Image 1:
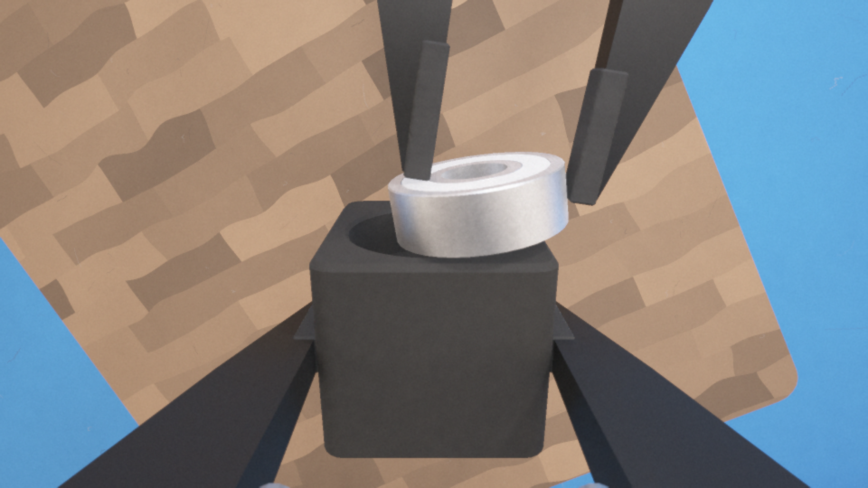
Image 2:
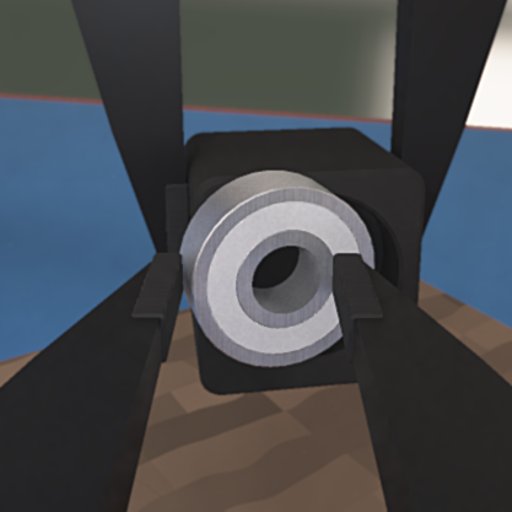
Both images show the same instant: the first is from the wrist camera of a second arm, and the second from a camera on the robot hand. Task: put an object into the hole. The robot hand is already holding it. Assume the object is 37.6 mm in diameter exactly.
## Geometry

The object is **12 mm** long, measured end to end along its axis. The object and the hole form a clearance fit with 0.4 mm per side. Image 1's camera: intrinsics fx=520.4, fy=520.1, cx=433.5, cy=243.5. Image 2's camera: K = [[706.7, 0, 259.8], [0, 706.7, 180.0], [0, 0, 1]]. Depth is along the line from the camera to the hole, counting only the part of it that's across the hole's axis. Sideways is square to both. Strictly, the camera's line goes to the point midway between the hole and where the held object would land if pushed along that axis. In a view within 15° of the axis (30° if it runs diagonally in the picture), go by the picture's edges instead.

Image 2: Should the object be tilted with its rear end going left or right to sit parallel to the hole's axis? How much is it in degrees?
Left, 8°
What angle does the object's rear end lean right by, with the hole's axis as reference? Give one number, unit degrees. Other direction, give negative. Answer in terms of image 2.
8
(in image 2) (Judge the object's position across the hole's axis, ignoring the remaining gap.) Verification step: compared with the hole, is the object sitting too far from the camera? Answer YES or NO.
NO
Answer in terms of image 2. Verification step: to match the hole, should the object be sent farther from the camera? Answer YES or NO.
YES
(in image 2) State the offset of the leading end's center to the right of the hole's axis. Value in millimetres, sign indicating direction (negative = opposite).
-7.2
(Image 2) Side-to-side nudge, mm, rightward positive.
7.2 mm
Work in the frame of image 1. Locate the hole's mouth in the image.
(430, 228)
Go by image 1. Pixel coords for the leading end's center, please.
(481, 225)
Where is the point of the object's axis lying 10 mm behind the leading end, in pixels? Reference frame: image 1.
(475, 181)
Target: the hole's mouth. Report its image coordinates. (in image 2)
(316, 280)
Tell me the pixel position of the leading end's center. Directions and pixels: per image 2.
(267, 257)
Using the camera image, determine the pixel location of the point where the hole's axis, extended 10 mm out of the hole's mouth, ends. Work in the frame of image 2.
(327, 299)
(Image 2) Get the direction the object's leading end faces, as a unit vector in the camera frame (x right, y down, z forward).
[-0.30, -0.26, 0.92]
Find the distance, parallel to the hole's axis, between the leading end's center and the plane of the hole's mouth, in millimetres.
3.0 mm
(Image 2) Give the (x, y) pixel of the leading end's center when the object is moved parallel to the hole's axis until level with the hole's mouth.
(265, 251)
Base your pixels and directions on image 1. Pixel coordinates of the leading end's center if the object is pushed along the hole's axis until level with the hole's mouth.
(480, 238)
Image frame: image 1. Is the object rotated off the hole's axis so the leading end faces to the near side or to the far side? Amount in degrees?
0°
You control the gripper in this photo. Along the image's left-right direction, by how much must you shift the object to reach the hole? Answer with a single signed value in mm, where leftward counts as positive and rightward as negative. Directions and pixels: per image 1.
+11.6 mm
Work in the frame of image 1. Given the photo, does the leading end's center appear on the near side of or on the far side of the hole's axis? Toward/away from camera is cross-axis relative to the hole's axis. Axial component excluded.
Near side
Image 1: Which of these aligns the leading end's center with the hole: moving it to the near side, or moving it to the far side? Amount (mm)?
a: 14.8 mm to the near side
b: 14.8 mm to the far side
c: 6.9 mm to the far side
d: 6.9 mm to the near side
c
